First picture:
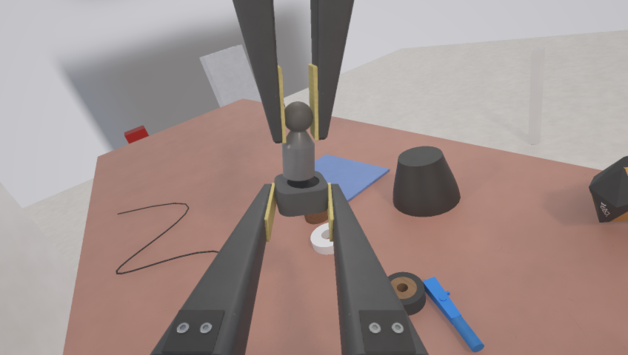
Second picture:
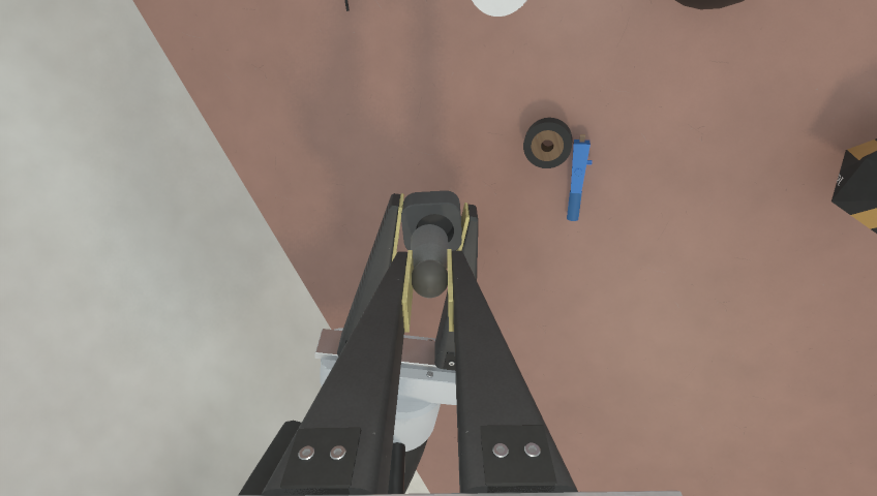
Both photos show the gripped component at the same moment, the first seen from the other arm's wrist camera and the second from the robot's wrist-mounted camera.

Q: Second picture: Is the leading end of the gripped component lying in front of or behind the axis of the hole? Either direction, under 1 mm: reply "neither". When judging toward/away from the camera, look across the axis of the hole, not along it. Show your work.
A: The second picture: leading end at (429, 240), hole at (434, 231)
The first picture: leading end at (298, 174), hole at (303, 181)
Let g be the gap along the axis, d the offset away from the second picture's camera, and s the offset to the right in the second picture
s ≈ -2.8 mm
In the second picture it looks 4.9 mm out along the axis: 0.48 g + 0.88 d + 0.01 s = 4.9
In the first picture it looks 4.0 mm out along the axis: 0.91 g - 0.42 d + 0.03 s = 4.0
Solving: g = 5.7 mm, d = 2.5 mm
Answer: behind
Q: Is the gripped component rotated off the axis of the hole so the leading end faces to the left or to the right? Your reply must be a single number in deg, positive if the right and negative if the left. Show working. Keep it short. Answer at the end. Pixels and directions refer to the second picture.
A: Leading end at (429, 240)
30 mm back along its center line: (429, 271)
If it were straight, that would be at (427, 271)
The difference has a component of 1.8 px to the right
At about 2.11 px/mm, that's 1.8 / 2.11 = 0.9 mm
Its back end leans asin(0.9 / 30) = 2° that way, so its leading end points to the left
Answer: -2
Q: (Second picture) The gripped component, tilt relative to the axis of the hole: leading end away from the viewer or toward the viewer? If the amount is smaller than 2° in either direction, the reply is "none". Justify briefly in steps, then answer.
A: Leading end at (429, 240)
30 mm back along its center line: (429, 271)
If it were straight, that would be at (427, 271)
The difference has a component of 0.2 px toward the viewer
At about 1.76 px/mm, that's 0.2 / 1.76 = 0.1 mm
Its back end leans asin(0.1 / 30) = 0° that way
Answer: none
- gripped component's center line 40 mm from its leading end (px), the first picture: (297, 110)
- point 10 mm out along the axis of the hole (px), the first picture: (302, 166)
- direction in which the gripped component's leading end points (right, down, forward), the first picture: [-0.01, 0.91, 0.41]
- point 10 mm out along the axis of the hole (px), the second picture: (434, 240)
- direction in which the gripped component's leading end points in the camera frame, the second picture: [-0.02, -0.51, 0.86]
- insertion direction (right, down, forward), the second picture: [0.01, -0.51, 0.86]
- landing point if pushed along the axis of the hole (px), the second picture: (429, 235)
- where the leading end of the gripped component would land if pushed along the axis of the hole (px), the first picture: (299, 183)
